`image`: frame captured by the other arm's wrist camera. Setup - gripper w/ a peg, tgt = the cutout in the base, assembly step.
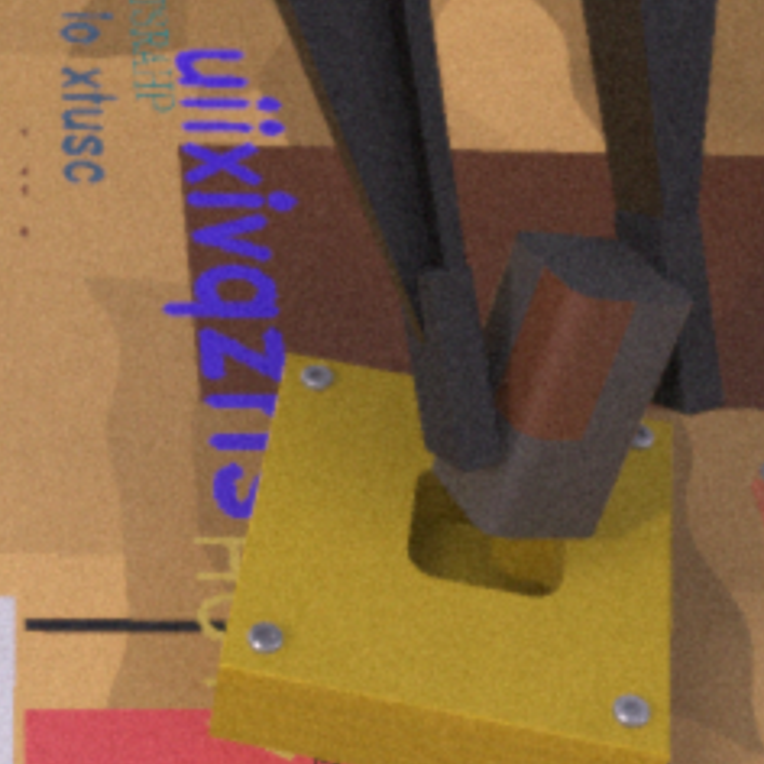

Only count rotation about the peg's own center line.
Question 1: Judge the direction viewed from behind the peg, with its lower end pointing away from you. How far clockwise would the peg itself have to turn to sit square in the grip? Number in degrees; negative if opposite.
3
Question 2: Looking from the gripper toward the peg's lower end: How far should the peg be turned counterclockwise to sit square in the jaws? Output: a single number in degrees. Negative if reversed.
-3
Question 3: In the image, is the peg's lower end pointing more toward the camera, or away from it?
Away
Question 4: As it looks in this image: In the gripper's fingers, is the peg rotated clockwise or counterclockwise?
Counterclockwise
